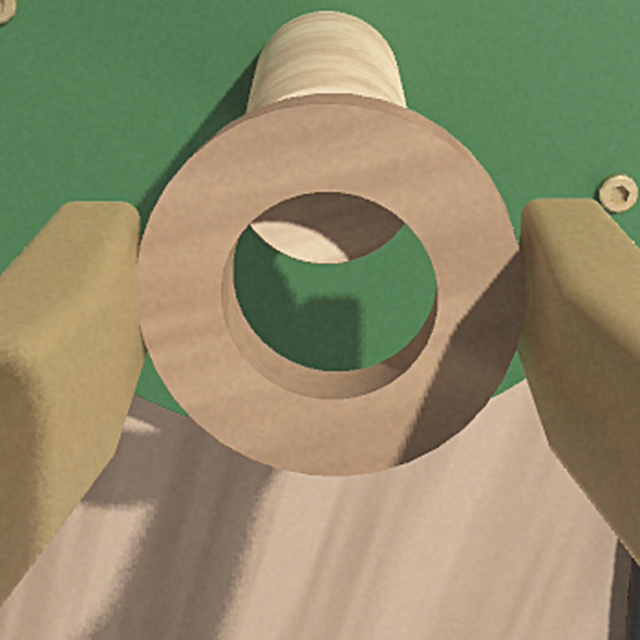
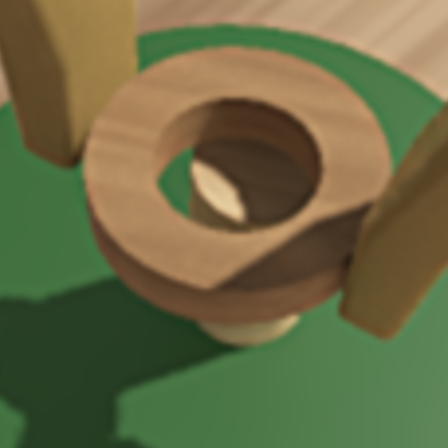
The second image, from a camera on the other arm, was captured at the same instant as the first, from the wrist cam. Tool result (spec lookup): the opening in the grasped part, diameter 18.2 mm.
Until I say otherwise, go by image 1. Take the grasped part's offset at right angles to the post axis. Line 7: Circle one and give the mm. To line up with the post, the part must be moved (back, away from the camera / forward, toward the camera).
Forward, toward the camera, 8.1 mm

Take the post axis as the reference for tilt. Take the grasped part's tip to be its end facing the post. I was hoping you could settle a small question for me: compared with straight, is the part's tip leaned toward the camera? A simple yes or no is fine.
No

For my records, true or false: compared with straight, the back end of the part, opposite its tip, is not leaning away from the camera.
True

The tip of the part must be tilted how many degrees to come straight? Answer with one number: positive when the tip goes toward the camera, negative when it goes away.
+7°

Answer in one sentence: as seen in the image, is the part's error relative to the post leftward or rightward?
Its error is rightward.

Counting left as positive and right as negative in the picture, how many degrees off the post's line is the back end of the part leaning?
4°

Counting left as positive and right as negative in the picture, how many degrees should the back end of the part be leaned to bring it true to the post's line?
-4°
